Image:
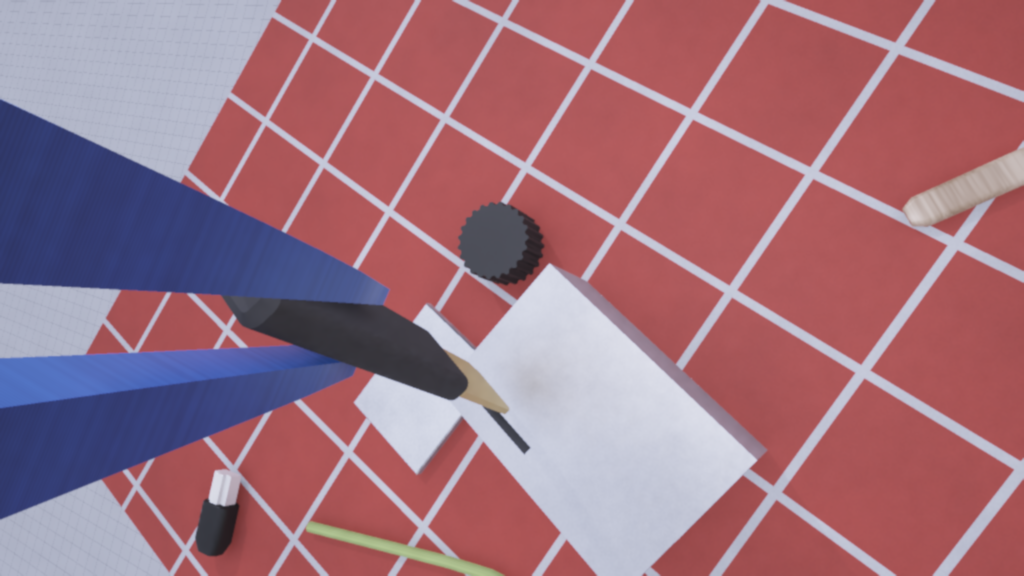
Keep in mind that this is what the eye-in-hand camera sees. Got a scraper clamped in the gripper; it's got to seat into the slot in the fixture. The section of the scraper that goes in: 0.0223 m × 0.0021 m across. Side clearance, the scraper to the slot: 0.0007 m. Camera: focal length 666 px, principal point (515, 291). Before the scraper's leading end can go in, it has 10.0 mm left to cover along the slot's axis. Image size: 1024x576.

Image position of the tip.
(493, 391)

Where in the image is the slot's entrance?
(506, 426)

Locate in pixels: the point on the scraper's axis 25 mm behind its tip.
(469, 380)

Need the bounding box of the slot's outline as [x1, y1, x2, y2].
[482, 399, 530, 454]

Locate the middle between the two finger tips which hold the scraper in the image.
(357, 324)

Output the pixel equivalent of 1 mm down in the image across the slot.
2.8

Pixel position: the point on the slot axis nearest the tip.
(493, 428)

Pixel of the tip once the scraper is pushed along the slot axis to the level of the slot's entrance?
(506, 391)

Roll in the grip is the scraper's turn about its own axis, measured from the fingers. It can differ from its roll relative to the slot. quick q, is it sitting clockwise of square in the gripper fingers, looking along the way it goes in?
yes

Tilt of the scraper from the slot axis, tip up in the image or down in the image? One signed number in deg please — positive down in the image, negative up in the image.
7

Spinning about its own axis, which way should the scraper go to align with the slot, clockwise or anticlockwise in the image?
It should go anticlockwise.

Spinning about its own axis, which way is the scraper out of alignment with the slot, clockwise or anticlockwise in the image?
It's out clockwise.

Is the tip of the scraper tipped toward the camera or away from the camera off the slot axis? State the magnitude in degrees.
away, 9°

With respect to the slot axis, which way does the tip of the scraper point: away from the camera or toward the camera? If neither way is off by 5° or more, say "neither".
away
